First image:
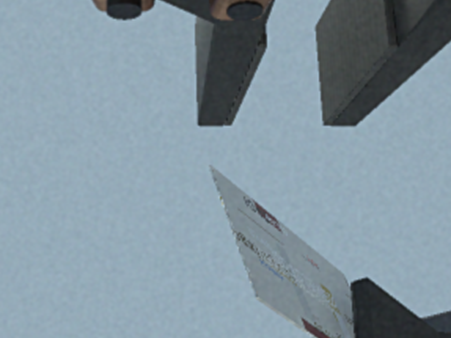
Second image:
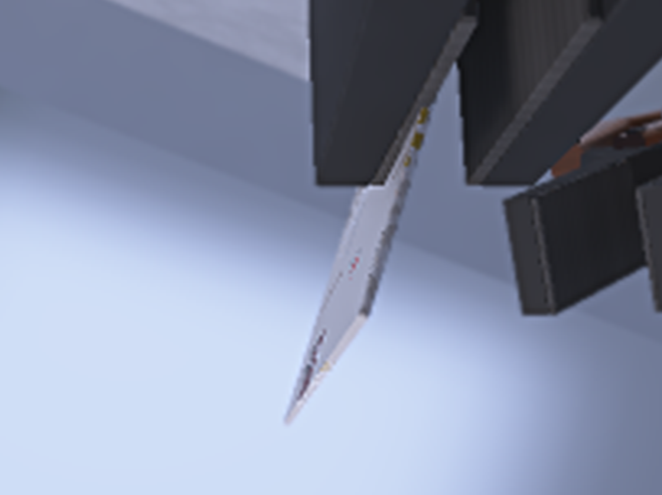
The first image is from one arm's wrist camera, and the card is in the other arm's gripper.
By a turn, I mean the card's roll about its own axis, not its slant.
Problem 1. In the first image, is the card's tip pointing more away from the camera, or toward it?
Toward

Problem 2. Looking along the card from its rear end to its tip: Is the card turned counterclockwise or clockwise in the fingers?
Clockwise
